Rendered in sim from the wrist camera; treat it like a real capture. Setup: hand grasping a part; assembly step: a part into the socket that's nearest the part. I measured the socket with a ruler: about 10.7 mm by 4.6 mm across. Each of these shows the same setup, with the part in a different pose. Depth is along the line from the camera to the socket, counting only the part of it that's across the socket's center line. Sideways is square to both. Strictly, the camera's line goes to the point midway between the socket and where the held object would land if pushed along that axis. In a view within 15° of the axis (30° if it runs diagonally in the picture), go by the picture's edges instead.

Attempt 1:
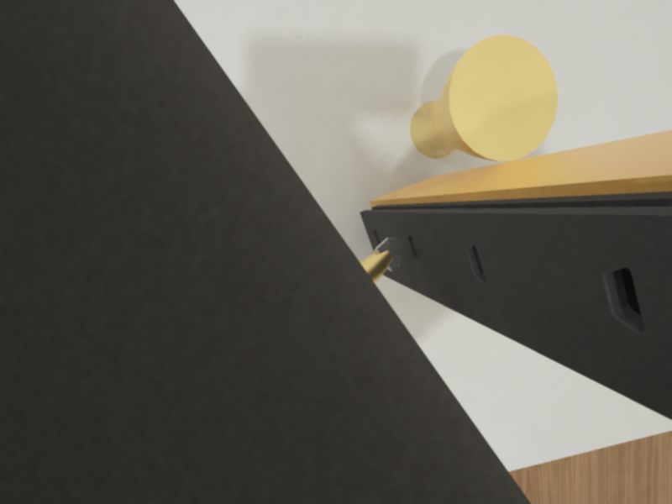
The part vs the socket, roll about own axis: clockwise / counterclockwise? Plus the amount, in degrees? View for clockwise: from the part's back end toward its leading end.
0°
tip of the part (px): (399, 243)
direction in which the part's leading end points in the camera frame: [0.72, -0.62, 0.32]

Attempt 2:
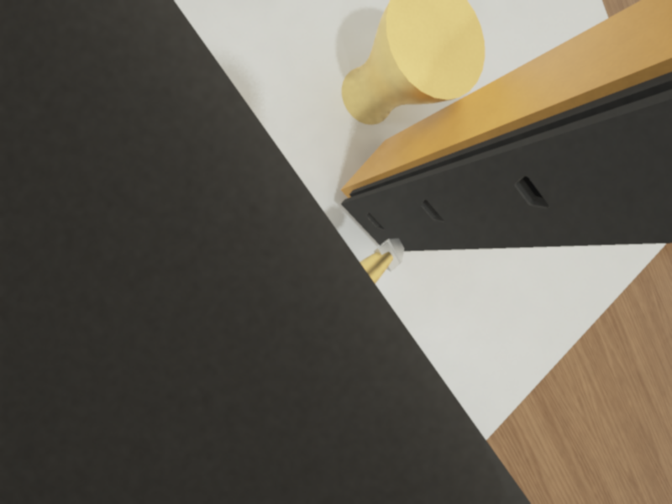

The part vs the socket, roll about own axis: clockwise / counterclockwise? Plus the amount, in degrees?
clockwise, 10°
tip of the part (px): (399, 243)
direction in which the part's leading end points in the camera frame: [0.72, -0.62, 0.32]

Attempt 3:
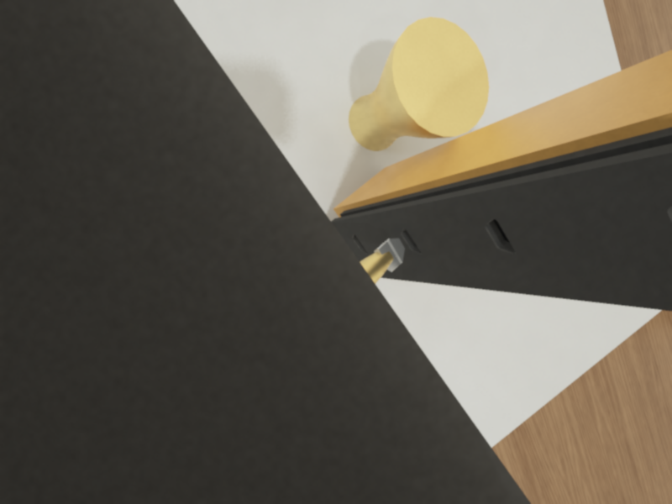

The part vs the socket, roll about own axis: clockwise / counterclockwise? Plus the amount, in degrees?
clockwise, 8°
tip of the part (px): (400, 243)
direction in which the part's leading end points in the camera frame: [0.73, -0.62, 0.31]

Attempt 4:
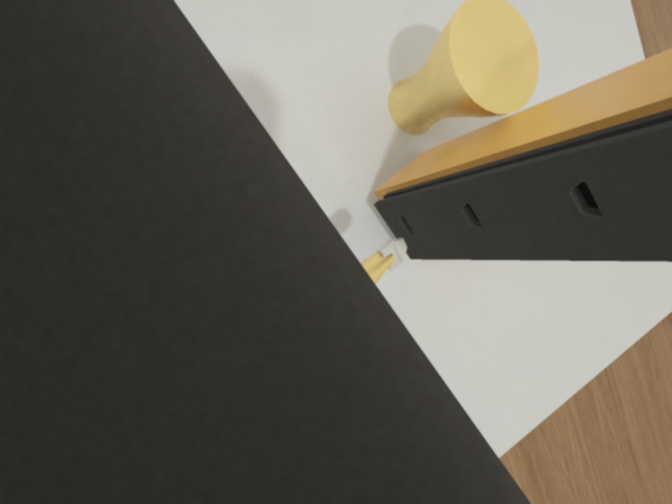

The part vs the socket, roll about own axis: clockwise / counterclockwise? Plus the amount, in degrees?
clockwise, 26°
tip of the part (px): (403, 242)
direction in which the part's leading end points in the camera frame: [0.76, -0.63, 0.18]

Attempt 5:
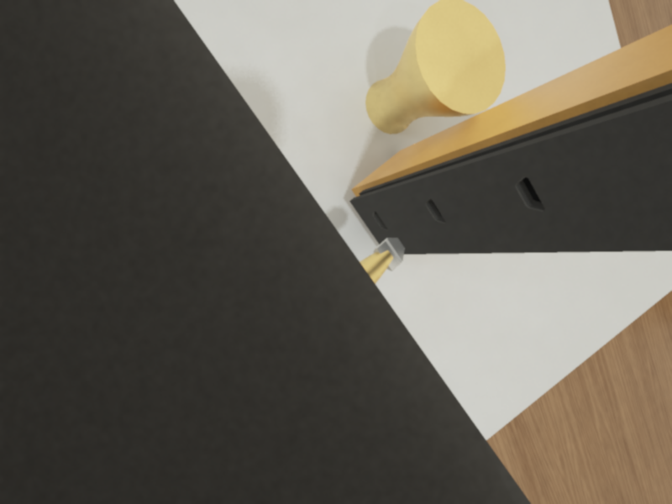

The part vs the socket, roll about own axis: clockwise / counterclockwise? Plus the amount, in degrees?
0°
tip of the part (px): (399, 243)
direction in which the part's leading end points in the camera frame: [0.72, -0.62, 0.32]

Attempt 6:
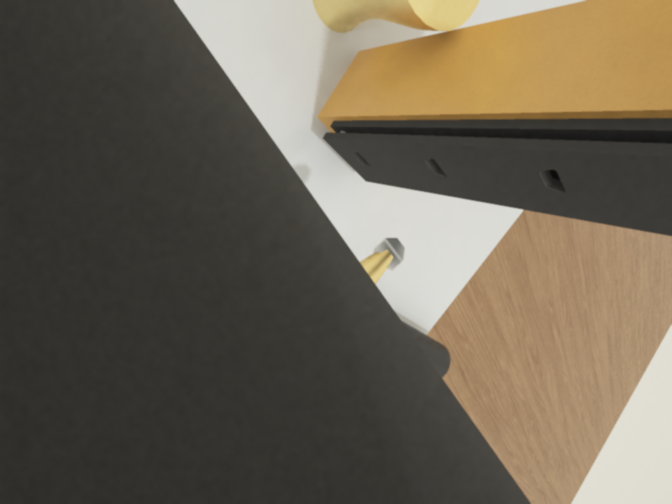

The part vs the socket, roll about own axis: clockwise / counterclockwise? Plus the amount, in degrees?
counterclockwise, 29°
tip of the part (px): (399, 243)
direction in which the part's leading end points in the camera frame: [0.72, -0.62, 0.32]

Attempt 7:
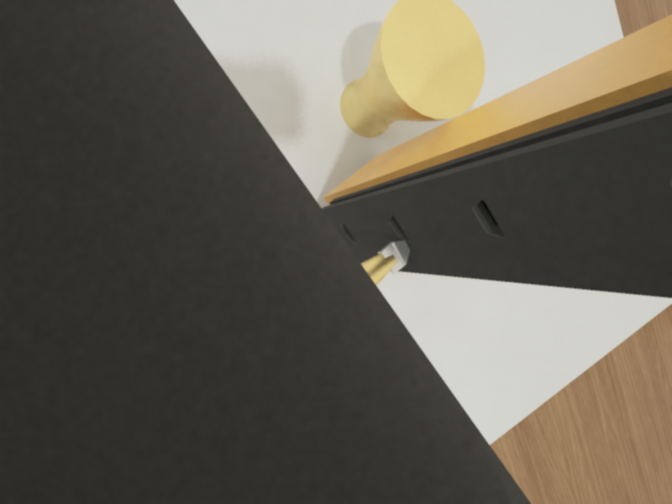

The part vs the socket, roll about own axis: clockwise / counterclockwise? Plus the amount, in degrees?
clockwise, 16°
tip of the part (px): (406, 244)
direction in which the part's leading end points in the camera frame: [0.78, -0.60, 0.16]

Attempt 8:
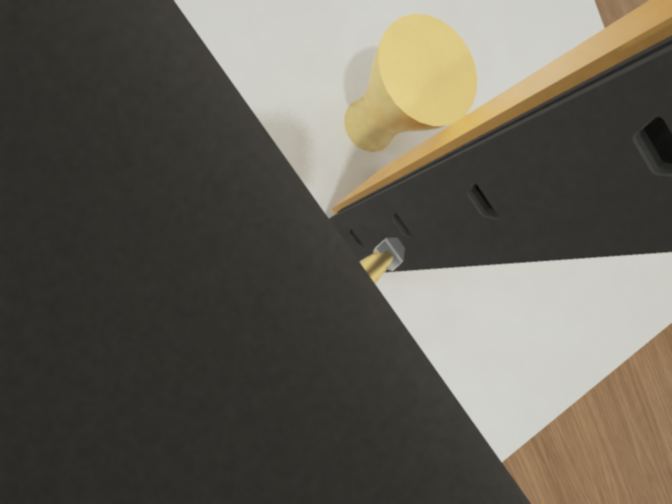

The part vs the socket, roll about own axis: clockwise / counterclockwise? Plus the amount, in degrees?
clockwise, 1°
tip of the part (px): (399, 243)
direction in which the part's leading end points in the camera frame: [0.72, -0.62, 0.32]
